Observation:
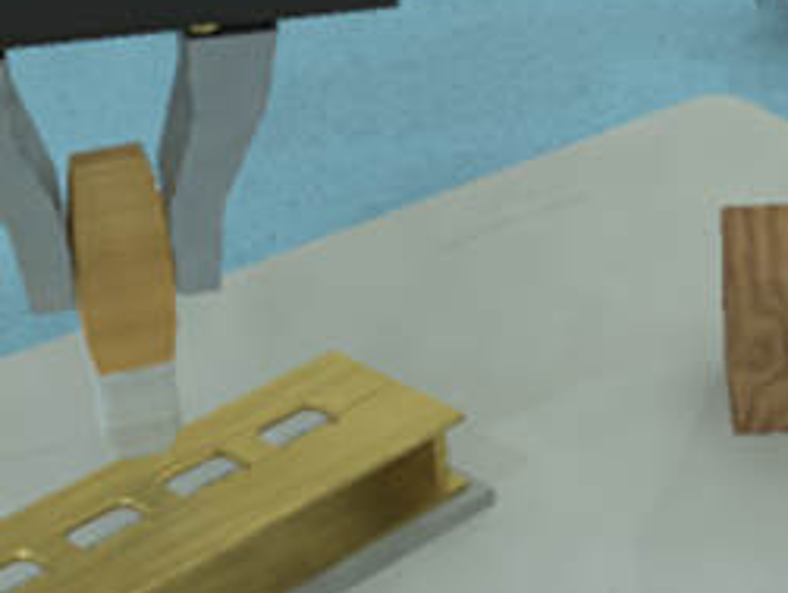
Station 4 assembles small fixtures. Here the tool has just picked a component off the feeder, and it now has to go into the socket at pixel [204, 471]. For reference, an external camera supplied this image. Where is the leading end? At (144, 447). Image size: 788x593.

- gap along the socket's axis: 5 mm
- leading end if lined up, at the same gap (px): (202, 447)
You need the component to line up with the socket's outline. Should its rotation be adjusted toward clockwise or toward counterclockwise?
It should be adjusted toward counterclockwise.
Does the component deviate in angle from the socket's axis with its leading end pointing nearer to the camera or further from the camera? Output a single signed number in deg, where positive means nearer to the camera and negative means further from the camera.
-1
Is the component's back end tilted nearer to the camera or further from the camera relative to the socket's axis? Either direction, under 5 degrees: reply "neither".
neither
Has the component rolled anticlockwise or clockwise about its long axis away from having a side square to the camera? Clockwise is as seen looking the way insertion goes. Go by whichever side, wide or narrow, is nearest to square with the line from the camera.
anticlockwise
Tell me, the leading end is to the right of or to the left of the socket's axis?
left
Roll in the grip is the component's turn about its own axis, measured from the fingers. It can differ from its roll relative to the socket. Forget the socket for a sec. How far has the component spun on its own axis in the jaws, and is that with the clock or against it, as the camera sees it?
9 degrees against the clock
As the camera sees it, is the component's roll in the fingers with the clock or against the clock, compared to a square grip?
against the clock
